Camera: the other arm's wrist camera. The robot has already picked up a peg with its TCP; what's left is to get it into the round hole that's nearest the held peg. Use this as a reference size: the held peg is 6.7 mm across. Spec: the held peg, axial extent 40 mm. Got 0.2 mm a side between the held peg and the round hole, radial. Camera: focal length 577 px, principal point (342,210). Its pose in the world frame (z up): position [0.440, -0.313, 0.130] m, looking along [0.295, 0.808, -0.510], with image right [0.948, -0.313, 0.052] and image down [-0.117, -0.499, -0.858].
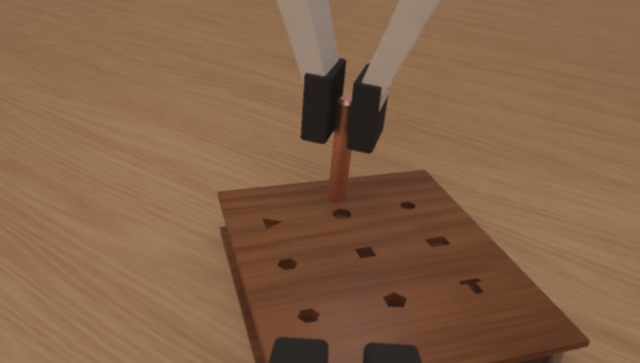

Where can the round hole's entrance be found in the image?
(341,213)
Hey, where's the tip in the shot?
(336,199)
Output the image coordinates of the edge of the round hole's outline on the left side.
(332,213)
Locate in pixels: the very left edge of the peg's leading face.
(330,199)
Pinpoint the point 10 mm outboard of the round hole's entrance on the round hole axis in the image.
(343,190)
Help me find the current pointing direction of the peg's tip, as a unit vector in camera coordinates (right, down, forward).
[-0.10, 0.83, 0.54]
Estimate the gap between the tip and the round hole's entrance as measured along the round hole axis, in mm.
5.5
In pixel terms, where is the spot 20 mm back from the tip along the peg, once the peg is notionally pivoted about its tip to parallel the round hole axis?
(339,150)
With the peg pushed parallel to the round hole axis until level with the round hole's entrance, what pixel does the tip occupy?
(335,212)
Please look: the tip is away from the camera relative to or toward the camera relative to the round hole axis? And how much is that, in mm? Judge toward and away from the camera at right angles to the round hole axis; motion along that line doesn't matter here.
0.7 mm away
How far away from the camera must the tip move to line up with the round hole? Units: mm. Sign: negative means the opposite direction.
-0.7
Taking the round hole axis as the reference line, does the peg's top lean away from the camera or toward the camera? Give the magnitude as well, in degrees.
2.3° toward
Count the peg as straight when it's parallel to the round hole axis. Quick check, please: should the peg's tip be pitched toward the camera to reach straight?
Yes
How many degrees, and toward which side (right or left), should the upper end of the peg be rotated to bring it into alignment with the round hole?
2.7° to the left
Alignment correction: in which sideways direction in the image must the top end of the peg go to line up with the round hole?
Left
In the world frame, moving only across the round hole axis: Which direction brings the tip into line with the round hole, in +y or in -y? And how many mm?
1.4 mm -y
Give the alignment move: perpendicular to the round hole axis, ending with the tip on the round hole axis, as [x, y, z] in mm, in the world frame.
[1.9, -1.4, 0.0]
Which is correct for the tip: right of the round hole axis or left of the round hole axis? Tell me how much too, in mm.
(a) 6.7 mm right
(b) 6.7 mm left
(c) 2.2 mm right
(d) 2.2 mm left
d
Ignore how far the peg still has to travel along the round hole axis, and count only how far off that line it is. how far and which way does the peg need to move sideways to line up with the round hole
2.2 mm right
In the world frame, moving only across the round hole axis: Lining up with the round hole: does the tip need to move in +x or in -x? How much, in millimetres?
1.9 mm +x
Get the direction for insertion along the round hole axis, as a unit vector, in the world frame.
[0.00, 0.00, -1.00]
